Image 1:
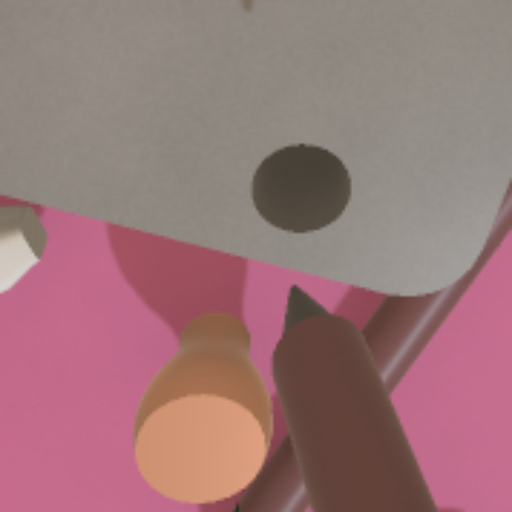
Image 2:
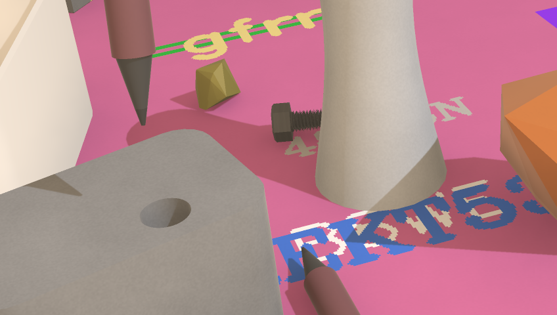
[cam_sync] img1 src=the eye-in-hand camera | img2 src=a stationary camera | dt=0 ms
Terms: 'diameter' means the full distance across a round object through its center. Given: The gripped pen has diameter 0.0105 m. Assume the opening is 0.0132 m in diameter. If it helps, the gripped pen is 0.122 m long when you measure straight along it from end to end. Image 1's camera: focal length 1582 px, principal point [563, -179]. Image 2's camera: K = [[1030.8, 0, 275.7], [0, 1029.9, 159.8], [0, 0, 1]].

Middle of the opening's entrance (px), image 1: [301, 188]
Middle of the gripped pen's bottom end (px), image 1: [294, 289]
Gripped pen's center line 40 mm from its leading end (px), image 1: [360, 472]
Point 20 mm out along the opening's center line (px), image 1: [296, 271]
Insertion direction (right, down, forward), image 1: [-0.13, -0.28, 0.95]
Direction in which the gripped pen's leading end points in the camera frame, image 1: [-0.32, -0.16, 0.94]
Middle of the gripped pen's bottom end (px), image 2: [143, 125]
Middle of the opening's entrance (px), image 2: [165, 212]
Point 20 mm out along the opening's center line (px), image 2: [150, 145]
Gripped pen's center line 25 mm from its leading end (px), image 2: [129, 22]
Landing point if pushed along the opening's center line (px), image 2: [162, 211]
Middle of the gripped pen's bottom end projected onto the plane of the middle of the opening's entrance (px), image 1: [300, 181]
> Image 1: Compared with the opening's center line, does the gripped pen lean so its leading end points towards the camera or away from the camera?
Away
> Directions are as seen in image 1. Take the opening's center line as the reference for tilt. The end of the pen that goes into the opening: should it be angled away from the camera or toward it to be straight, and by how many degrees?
Toward the camera, 8°
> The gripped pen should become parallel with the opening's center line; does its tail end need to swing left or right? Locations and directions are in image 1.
Left
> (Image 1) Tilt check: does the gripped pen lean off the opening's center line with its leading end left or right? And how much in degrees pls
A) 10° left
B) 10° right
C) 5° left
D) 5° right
A
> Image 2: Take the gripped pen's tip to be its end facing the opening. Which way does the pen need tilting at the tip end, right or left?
Right
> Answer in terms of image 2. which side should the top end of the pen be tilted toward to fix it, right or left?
left
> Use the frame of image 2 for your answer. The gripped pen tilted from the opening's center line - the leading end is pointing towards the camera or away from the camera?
Towards
